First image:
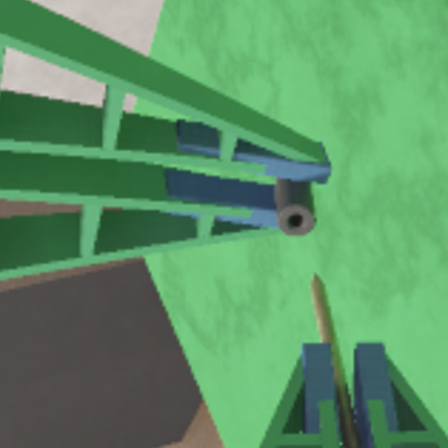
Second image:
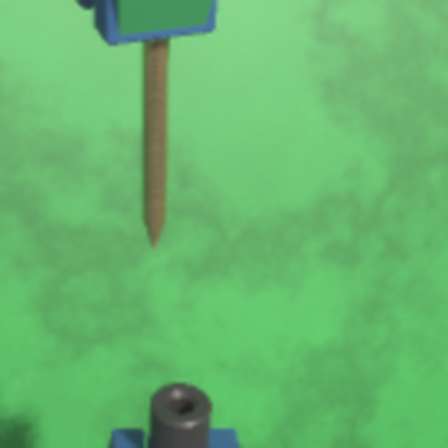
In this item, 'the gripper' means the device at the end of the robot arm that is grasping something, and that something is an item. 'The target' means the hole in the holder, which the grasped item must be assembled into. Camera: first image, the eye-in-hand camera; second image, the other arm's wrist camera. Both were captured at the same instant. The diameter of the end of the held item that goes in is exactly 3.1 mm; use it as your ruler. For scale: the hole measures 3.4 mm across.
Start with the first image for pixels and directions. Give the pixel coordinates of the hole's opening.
[296, 222]

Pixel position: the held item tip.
[314, 273]

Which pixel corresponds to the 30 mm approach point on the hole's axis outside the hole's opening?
[303, 301]

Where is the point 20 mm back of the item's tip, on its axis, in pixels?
[328, 333]

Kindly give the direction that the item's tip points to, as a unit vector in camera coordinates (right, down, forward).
[-0.07, -0.64, 0.77]

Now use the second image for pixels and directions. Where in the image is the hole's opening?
[181, 402]

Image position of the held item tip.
[154, 247]

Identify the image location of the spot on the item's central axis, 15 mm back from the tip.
[155, 143]

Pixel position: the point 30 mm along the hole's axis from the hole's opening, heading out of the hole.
[194, 230]

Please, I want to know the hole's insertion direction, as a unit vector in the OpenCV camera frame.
[0.00, 0.69, 0.73]

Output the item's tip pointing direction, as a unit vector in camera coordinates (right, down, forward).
[0.03, 0.73, 0.68]

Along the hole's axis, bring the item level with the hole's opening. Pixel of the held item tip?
[146, 397]

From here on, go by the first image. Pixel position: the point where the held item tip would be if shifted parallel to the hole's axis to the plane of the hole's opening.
[307, 205]

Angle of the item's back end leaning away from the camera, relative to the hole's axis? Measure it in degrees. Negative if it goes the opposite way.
0

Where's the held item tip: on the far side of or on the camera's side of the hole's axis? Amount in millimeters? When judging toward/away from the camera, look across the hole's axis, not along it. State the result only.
4.1 mm to the camera's side

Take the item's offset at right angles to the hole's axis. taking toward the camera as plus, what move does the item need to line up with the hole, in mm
-4.1 mm

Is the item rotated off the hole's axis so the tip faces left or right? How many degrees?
4° left

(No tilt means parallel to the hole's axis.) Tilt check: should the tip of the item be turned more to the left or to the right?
right

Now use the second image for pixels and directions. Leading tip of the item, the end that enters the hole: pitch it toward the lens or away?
Away

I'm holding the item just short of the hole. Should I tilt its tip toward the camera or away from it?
Away from the camera.
